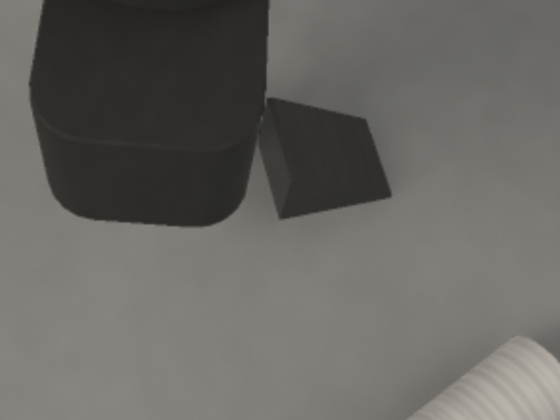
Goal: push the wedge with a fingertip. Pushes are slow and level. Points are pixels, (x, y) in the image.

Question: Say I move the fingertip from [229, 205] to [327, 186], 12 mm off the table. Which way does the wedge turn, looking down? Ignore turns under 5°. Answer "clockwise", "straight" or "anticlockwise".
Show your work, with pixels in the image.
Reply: In the image, it goes mostly right.
The center of mass is at [312, 158].
The push's line passes below the center of mass.
Pushing right, below the center of mass, turns it counterclockwise.
Answer: anticlockwise
